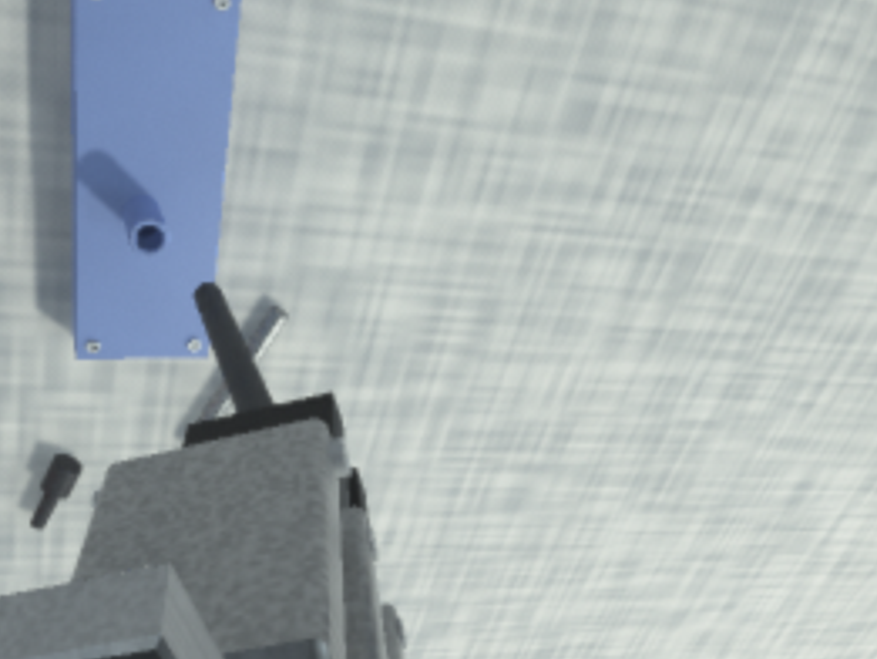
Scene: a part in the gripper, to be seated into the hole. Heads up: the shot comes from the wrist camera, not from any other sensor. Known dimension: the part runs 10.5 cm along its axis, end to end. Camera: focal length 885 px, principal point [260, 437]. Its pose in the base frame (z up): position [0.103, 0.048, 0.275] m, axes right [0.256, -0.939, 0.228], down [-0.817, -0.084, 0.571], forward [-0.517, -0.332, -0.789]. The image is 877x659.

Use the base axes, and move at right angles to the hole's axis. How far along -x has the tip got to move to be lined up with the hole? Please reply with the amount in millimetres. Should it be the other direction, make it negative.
4.3

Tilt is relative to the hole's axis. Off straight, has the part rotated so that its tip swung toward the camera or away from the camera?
Away from the camera

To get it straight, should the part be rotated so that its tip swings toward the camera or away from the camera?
Toward the camera

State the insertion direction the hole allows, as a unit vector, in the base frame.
[0.00, 0.00, -1.00]

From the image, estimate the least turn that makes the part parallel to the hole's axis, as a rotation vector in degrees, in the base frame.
[4, -7, 0]

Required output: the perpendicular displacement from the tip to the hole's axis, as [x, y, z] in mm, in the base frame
[-4.3, 8.3, 0.0]

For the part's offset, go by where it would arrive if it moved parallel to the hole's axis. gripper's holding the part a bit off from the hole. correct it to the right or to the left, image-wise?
to the left

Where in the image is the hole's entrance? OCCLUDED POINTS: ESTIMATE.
[149, 238]

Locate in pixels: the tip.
[208, 295]

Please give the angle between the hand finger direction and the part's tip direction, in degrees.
17.3°

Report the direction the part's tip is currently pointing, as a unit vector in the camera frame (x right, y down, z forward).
[-0.18, -0.46, 0.87]

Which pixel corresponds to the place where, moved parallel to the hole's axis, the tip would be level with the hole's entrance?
[180, 229]

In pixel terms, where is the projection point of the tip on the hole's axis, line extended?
[171, 307]

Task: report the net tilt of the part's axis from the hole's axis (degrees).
8.5°
